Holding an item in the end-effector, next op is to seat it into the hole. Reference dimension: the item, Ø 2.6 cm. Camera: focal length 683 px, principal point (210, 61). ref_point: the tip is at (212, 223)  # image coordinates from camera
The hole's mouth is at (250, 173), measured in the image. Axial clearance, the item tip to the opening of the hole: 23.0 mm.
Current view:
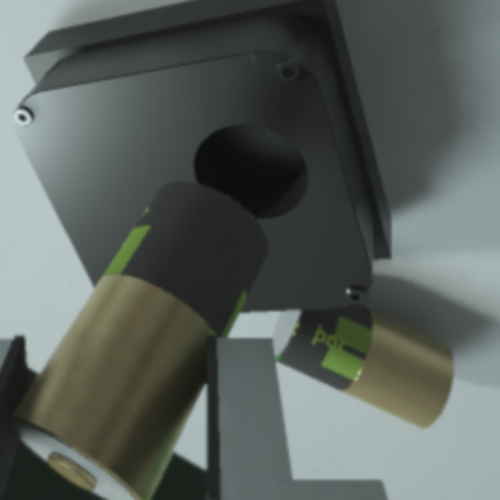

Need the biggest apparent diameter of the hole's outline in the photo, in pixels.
117
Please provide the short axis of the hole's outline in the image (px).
92
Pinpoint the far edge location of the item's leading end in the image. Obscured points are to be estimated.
(207, 252)
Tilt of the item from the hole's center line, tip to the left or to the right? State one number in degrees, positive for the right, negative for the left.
10.4
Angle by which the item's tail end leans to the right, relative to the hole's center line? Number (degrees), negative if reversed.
-10.4
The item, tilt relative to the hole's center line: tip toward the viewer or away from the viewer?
Toward
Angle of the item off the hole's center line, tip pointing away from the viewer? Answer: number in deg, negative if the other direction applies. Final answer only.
-17.8
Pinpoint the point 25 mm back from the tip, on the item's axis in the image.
(151, 329)
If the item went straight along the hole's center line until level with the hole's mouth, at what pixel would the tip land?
(233, 157)
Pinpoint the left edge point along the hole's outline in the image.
(194, 155)
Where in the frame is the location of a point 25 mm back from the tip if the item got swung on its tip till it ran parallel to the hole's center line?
(180, 318)
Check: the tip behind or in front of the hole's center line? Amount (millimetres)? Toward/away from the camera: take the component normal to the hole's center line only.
3.0 mm in front
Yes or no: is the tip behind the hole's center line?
No
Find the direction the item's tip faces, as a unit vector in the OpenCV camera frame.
[0.44, -0.63, 0.63]
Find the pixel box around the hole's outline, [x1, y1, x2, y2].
[193, 124, 308, 219]
